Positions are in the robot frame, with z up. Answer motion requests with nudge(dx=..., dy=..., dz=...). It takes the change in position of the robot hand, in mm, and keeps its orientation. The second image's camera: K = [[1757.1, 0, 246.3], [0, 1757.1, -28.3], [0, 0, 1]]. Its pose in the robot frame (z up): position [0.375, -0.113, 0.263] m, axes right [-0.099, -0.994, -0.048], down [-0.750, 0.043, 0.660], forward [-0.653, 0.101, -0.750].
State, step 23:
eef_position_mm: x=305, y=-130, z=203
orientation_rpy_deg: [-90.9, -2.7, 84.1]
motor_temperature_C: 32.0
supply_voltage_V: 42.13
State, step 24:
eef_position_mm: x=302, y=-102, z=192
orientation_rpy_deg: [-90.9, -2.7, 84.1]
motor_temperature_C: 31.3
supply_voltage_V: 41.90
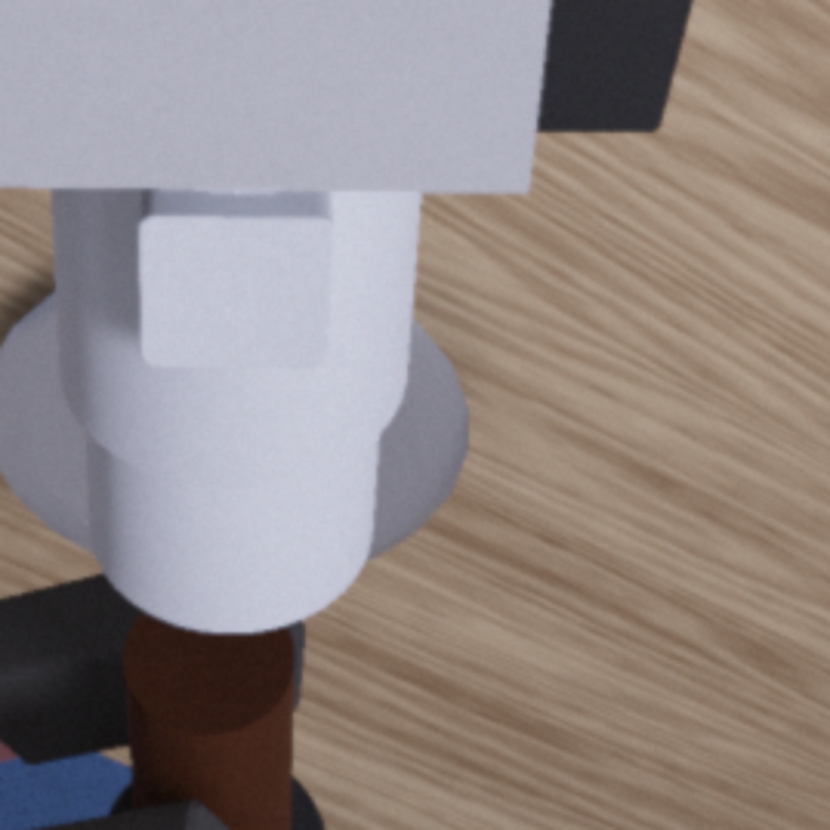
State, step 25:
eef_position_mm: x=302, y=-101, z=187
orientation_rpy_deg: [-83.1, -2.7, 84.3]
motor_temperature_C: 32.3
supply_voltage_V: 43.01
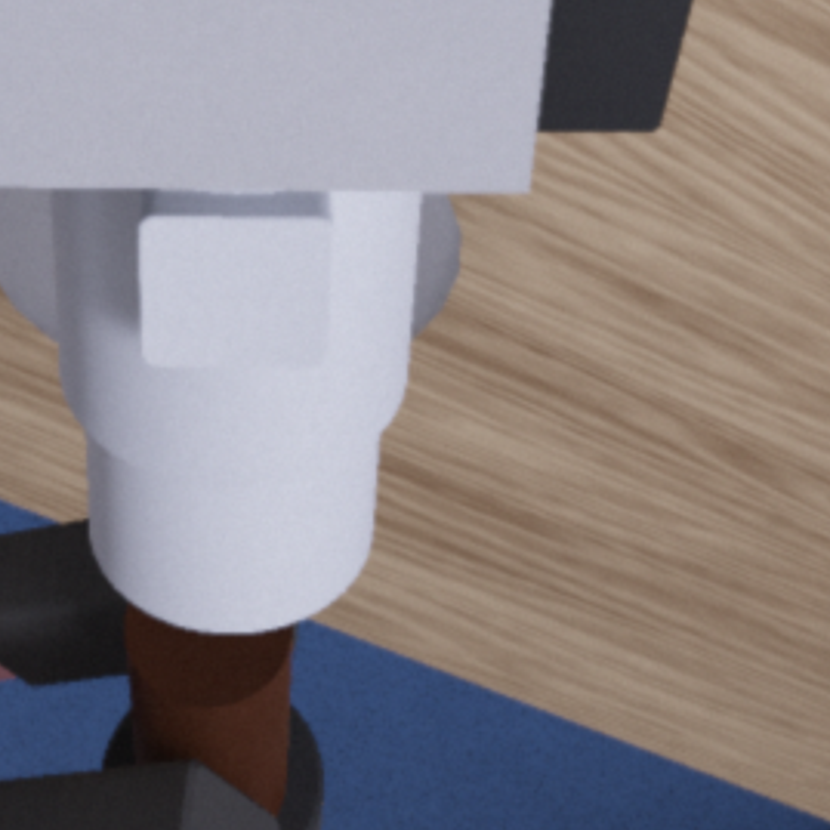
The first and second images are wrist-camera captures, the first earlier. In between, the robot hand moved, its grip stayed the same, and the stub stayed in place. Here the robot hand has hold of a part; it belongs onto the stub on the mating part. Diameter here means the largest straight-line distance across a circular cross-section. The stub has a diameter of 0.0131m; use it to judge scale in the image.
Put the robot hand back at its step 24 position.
nudge(dx=0, dy=-1, dz=5)
